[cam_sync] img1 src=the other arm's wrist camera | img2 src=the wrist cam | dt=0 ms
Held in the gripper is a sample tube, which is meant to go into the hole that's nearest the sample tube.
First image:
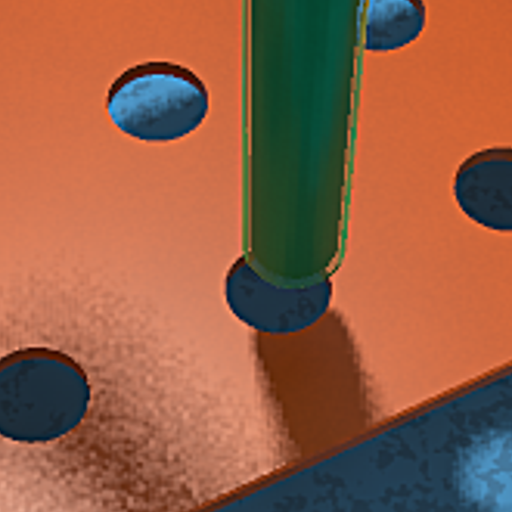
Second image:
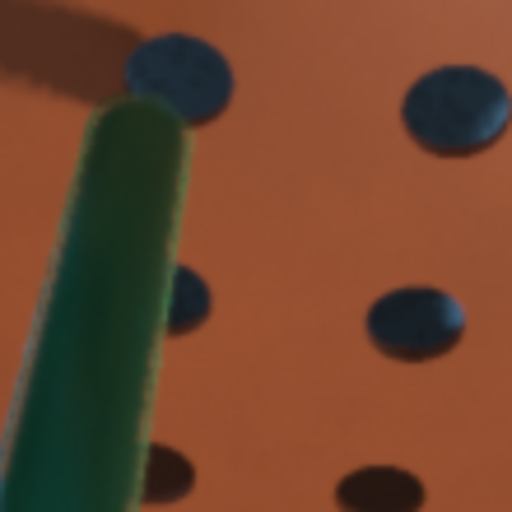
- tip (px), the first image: (293, 249)
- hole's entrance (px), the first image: (278, 288)
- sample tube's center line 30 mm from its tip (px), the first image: (302, 72)
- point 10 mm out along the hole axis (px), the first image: (280, 239)
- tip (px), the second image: (140, 134)
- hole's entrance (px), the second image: (178, 82)
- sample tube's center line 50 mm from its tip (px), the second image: (73, 452)
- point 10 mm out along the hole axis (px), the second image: (169, 128)
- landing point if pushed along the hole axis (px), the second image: (151, 79)
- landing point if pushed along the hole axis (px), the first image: (289, 307)

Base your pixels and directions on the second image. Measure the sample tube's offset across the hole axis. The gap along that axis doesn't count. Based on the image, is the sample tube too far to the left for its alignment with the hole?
Yes

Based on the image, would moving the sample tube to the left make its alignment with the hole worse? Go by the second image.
Yes

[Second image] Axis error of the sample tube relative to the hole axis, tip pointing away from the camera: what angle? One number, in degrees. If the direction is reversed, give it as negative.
1

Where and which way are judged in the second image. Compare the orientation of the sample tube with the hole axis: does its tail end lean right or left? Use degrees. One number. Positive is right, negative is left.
0
